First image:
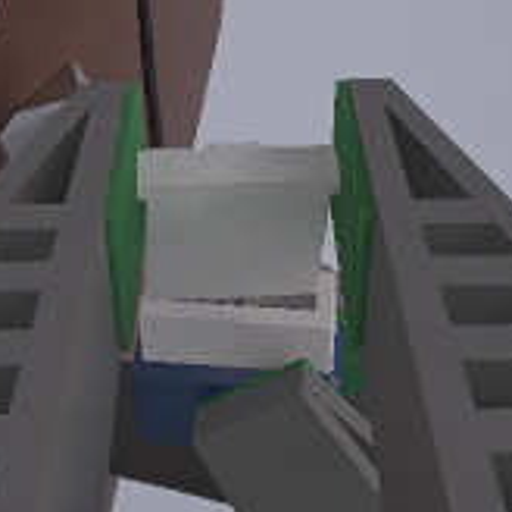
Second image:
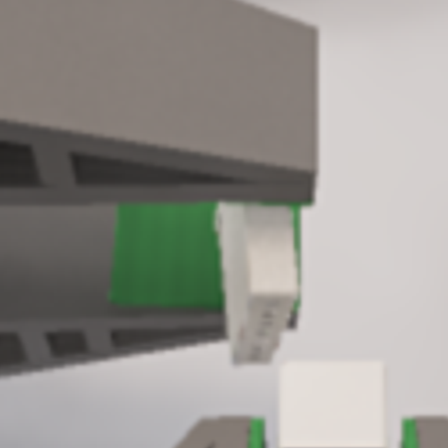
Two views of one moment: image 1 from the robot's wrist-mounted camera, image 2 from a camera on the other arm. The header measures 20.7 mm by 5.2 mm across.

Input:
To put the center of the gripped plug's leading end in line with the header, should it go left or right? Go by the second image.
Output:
right
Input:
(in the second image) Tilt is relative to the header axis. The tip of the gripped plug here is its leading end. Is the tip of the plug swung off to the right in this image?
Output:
Yes.
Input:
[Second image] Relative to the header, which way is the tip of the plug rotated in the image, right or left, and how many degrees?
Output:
Right, 6 degrees
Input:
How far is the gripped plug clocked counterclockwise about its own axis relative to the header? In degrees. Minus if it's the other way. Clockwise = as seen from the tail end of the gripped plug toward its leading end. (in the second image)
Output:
11
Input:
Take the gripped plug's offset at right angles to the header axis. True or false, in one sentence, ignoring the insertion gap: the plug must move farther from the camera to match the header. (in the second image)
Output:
False, it must not move farther from the camera.
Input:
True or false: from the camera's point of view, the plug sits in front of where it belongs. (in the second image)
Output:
False
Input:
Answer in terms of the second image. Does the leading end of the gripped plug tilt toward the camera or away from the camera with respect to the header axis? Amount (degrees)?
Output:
away, 3°
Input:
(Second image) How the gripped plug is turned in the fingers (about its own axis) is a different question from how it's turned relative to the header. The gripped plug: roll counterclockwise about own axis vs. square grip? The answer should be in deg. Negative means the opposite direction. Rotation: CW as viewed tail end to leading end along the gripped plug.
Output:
5
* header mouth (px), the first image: (239, 291)
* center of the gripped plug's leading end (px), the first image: (230, 282)
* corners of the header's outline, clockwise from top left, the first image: (165, 272), (317, 281), (316, 310), (159, 300)
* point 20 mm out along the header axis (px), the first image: (239, 171)
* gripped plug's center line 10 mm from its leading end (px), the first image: (234, 225)
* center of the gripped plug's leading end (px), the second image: (262, 333)
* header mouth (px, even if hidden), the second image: (333, 409)
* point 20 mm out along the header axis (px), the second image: (333, 243)
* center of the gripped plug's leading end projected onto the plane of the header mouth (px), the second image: (260, 411)
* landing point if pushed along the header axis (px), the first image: (230, 335)
